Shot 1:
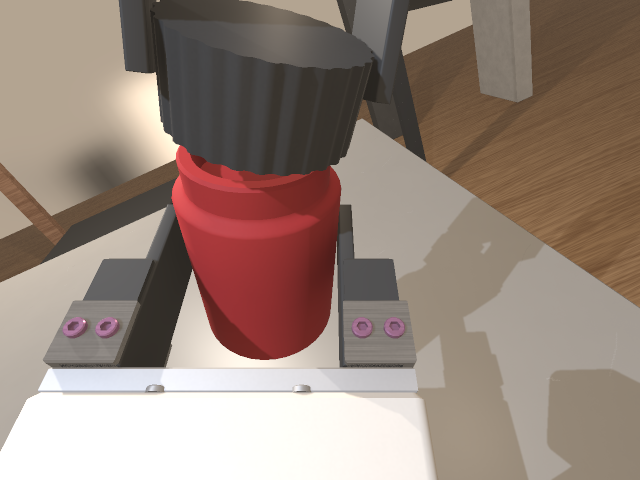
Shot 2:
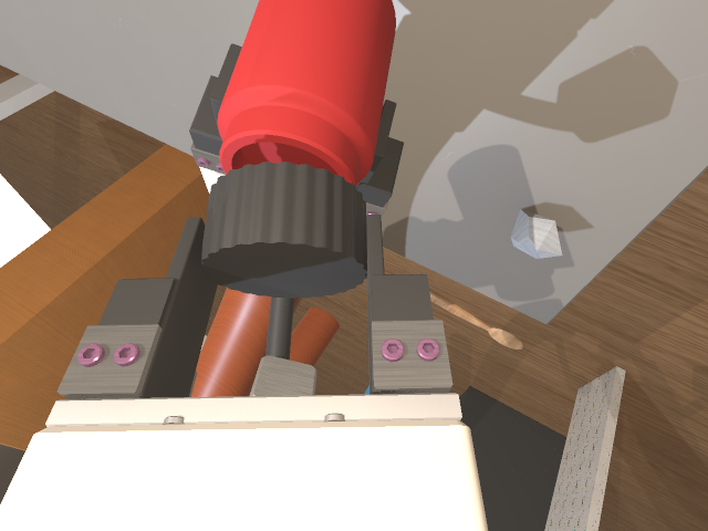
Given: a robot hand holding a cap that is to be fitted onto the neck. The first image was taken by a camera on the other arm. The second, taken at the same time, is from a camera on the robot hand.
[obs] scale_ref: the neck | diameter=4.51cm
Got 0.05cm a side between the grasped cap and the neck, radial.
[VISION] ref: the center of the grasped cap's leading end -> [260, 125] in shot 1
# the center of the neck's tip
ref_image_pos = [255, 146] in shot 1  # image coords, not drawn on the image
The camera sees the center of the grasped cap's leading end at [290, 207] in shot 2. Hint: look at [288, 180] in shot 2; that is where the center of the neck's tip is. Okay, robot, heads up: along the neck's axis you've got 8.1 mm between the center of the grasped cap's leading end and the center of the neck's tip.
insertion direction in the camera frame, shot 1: [-0.05, 0.73, 0.68]

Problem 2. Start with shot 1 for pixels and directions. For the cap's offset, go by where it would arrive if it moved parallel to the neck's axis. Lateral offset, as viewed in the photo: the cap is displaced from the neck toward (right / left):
Right

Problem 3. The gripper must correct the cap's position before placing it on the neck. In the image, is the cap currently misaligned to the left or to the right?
To the right

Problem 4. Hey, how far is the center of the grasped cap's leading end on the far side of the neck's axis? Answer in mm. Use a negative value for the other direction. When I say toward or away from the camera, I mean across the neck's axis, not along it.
-3

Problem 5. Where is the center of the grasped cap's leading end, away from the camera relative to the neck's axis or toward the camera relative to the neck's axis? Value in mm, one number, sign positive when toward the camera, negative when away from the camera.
3
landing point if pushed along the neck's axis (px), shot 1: [262, 151]
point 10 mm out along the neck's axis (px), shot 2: [281, 206]
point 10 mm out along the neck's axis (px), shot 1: [252, 113]

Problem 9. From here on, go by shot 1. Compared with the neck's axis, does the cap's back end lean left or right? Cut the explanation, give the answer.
right
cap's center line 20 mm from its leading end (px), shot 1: [268, 46]
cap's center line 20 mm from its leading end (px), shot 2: [287, 263]
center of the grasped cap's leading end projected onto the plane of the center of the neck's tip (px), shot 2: [295, 186]
